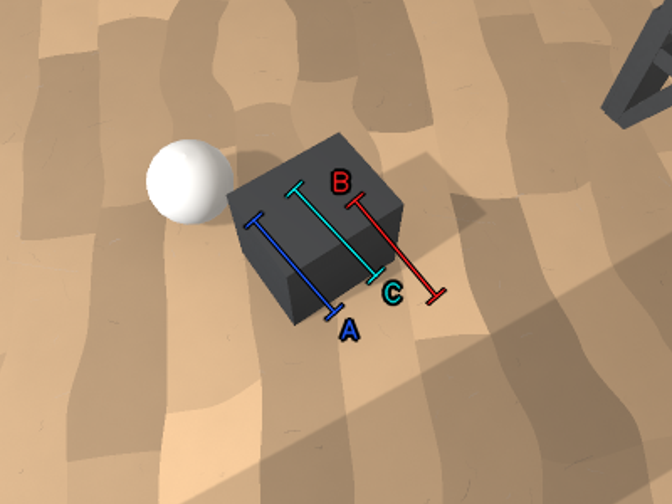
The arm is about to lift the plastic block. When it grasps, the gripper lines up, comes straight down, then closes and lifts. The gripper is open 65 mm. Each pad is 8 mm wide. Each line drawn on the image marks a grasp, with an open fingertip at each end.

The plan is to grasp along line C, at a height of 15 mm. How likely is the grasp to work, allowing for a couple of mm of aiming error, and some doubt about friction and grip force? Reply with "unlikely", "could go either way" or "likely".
likely
